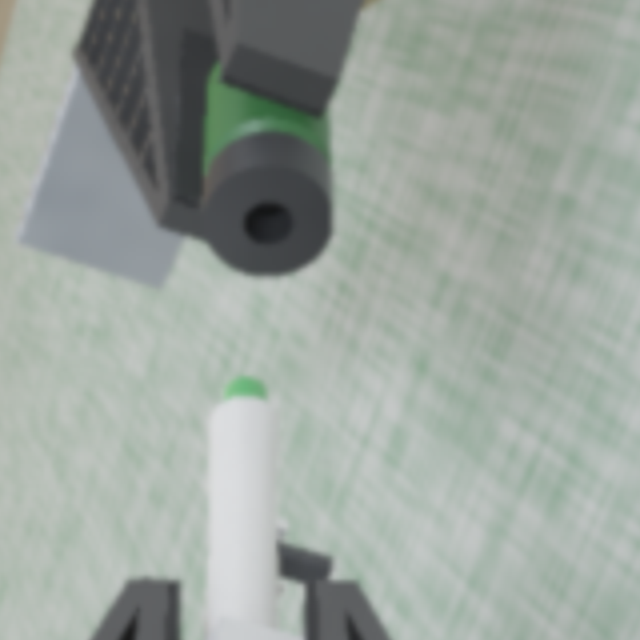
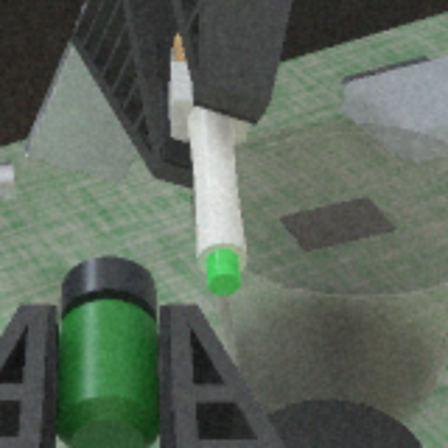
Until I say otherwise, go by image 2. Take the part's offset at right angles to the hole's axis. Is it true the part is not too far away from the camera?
No
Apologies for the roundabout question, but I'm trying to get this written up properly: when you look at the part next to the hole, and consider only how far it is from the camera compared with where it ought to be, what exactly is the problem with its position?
It's too far from the camera
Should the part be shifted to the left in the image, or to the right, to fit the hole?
It should be shifted to the left.
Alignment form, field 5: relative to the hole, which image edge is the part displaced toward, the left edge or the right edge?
Right edge
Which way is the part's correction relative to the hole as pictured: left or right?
Left
